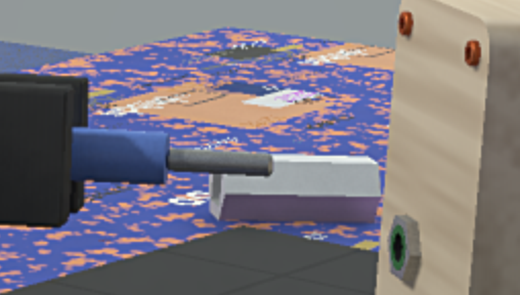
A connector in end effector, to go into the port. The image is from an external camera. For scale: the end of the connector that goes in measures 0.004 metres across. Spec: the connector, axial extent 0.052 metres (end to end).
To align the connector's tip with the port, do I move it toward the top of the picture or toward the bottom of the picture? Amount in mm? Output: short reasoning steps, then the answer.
Tip at (272, 165), port at (398, 247)
Gap along the axis ≈ 14.4 mm
Pushed straight in, it lands at (353, 166)
Its miss has a component of 79.7 px toward the top of the picture
Scale that way ≈ 6.06 px/mm
Offset = 79.7 / 6.06 = 13.2 mm
Final answer: Down, 13.2 mm

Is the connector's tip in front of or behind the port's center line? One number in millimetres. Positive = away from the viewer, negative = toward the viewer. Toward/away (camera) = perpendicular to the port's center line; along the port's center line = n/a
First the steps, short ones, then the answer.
Tip at (272, 165), port at (398, 247)
Gap along the axis ≈ 14.4 mm
Pushed straight in, it lands at (353, 166)
Its miss has a component of 45.3 px away from the viewer
Scale that way ≈ 1.95 px/mm
Offset = 45.3 / 1.95 = 23.2 mm
Final answer: 23.2

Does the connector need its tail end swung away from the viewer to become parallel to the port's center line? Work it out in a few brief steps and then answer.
If it were straight, the connector would be seen about 74° from end-on
It's seen about 94° from end-on
Its tail end leans 94 - 74 = 20° away from the viewer, so its tip points toward the viewer
Final answer: No

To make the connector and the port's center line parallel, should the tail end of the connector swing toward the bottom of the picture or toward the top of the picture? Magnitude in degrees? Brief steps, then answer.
Tip at (272, 165)
30 mm back along its center line: (96, 155)
If it were straight, that would be at (98, 161)
The difference has a component of 7.3 px toward the top of the picture
At about 5.98 px/mm, that's 7.3 / 5.98 = 1.2 mm
Its tail end leans asin(1.2 / 30) = 2° that way, so its tip points toward the bottom of the picture
Final answer: Down, 2 deg
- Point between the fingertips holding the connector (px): (75, 151)
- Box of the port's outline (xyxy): [393, 232, 403, 262]
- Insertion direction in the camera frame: [0.96, 0.03, 0.27]
